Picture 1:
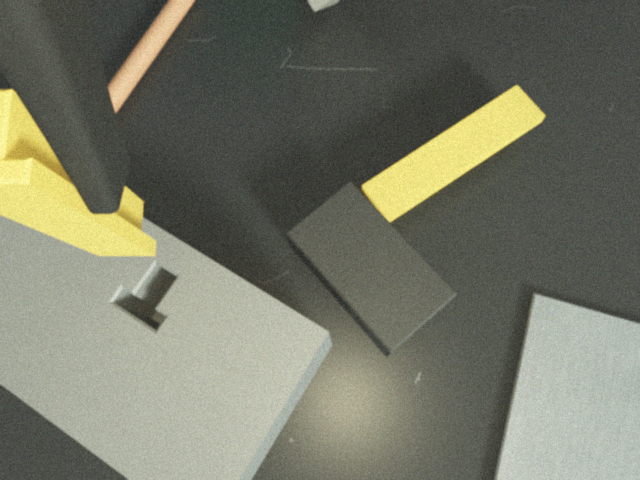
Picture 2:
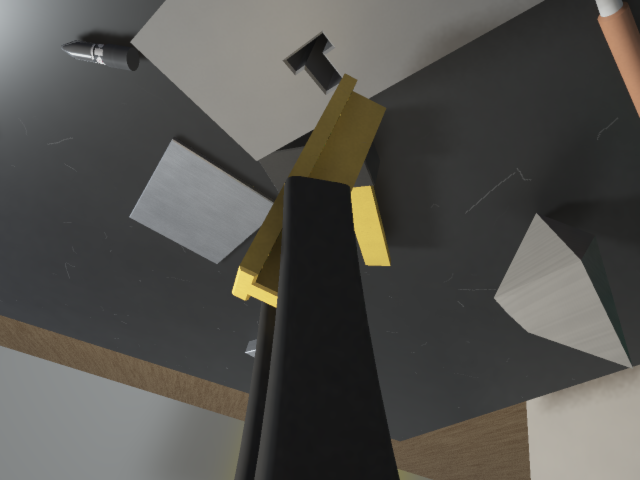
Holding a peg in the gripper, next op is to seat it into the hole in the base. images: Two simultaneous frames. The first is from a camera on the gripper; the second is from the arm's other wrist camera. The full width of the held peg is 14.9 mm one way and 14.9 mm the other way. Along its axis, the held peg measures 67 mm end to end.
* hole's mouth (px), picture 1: [149, 292]
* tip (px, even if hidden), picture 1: [129, 229]
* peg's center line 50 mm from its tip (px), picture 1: [39, 171]
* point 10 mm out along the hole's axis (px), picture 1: [136, 285]
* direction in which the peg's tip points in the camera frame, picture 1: [-0.01, 0.19, 0.98]
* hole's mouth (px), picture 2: [319, 68]
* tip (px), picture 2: [359, 103]
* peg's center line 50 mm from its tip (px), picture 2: [297, 233]
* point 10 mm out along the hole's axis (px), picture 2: [311, 86]
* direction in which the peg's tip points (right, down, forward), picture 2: [0.34, -0.77, 0.54]
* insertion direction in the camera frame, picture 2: [0.23, -0.78, 0.58]
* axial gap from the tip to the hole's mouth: 12.1 mm
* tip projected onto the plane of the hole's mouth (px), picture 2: [366, 80]
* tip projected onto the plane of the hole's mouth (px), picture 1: [145, 241]
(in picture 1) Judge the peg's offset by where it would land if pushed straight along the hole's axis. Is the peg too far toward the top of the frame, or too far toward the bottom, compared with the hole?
Too far toward the top
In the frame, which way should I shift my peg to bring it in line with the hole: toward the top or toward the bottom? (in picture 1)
bottom
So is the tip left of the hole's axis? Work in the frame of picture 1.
yes
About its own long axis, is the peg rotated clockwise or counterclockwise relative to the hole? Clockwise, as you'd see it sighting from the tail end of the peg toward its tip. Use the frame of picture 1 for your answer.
counterclockwise
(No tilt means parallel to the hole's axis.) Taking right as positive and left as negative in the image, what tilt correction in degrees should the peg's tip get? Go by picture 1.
4°
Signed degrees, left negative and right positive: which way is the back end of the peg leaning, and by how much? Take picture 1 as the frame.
+4°
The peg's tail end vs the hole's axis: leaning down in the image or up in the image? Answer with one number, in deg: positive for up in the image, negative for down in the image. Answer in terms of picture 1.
-6
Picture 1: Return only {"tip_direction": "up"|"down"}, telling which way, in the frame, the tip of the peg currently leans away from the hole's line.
{"tip_direction": "up"}
